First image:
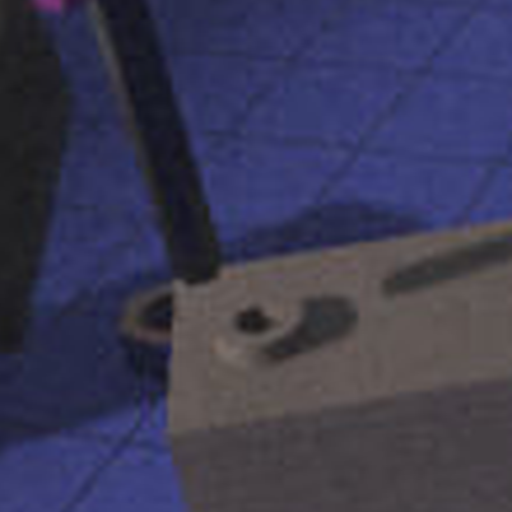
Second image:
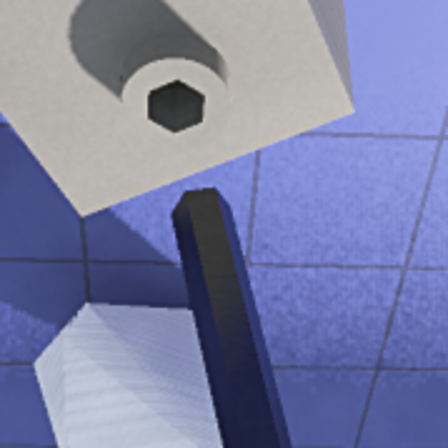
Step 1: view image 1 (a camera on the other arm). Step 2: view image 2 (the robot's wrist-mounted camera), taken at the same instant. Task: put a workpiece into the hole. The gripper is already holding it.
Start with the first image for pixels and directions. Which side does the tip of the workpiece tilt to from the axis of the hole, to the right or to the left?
right
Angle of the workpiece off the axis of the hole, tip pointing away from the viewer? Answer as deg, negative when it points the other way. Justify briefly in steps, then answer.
If it were straight, the workpiece would be seen about 57° from end-on
It's seen about 48° from end-on
Its rear end leans 57 - 48 = 9° toward the viewer, so its tip points away from the viewer
Final answer: 9
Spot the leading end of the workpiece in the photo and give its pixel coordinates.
[200, 270]
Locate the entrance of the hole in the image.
[257, 318]
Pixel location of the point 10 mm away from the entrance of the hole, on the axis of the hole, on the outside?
[243, 258]
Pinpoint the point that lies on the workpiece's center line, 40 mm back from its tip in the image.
[126, 34]
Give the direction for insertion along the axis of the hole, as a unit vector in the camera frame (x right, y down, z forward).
[0.08, 0.84, 0.53]
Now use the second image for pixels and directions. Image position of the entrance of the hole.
[176, 107]
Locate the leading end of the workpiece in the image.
[200, 207]
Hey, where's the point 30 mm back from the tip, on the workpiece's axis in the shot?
[251, 421]
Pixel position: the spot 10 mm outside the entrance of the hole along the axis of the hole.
[177, 176]
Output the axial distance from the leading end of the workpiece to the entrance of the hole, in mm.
9.1 mm
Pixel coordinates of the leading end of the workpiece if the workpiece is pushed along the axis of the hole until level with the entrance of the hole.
[198, 146]
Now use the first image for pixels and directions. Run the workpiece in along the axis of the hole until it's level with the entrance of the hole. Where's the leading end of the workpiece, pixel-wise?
[214, 325]
